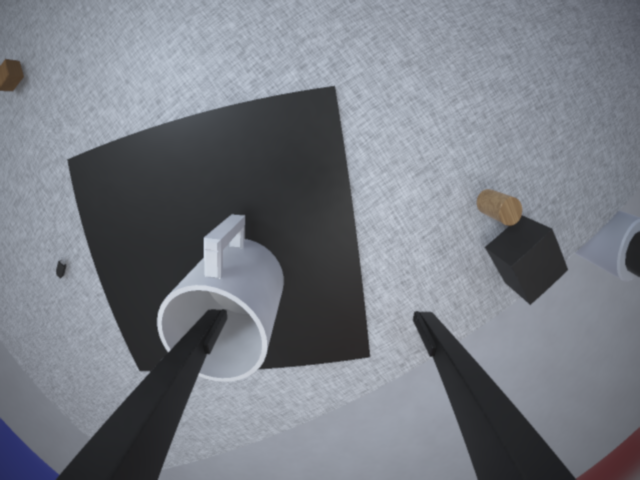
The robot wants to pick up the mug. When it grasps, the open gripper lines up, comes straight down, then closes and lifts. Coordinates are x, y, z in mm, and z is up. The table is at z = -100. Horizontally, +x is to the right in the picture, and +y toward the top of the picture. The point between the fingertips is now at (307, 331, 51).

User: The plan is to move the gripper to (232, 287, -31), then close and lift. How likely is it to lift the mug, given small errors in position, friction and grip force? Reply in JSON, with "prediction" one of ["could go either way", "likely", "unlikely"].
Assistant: {"prediction": "could go either way"}
